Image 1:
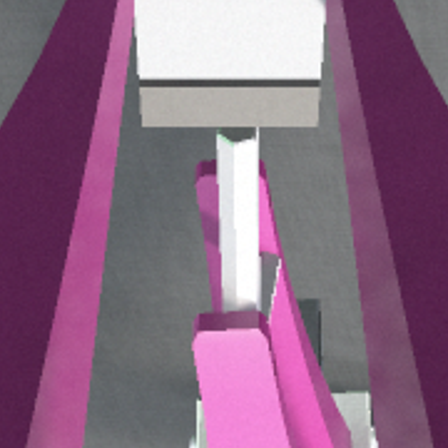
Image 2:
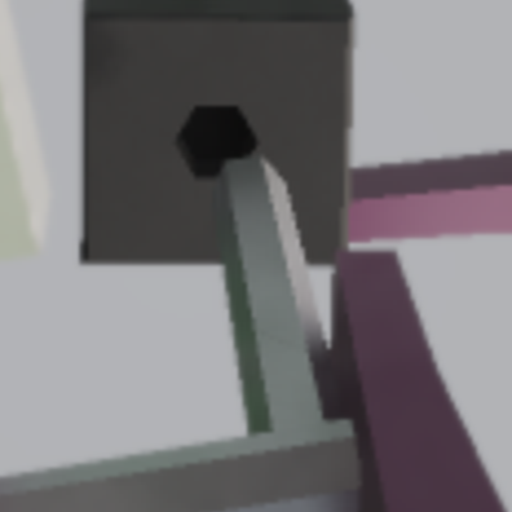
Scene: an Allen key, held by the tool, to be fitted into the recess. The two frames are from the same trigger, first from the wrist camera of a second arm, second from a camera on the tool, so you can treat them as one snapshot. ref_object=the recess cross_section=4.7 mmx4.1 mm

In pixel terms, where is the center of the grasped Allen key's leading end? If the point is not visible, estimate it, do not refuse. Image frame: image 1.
[237, 128]

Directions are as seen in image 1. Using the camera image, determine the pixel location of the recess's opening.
[229, 59]

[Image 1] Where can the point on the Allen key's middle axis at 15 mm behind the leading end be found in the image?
[239, 227]

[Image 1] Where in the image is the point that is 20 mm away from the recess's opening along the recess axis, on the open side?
[229, 194]

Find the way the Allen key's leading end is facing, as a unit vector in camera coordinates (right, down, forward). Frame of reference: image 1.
[-0.02, -0.73, -0.68]

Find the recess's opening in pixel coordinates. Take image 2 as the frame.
[216, 141]

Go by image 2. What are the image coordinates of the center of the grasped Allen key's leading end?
[247, 188]

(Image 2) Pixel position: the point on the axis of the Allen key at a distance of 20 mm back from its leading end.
[270, 301]

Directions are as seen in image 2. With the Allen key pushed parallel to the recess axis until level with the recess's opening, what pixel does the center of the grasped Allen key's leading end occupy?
[242, 154]

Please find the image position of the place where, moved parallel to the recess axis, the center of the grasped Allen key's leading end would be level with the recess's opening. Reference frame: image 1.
[237, 73]

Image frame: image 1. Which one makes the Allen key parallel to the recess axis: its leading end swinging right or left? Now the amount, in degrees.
1° right

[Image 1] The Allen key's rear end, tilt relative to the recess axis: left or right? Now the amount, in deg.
1° right

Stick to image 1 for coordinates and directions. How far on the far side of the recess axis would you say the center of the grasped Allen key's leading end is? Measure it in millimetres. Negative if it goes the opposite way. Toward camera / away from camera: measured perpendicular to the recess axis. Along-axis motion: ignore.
-1.5

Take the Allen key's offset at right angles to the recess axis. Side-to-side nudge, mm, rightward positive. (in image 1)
-0.7 mm

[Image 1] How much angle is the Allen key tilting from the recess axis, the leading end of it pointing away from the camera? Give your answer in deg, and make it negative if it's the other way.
1
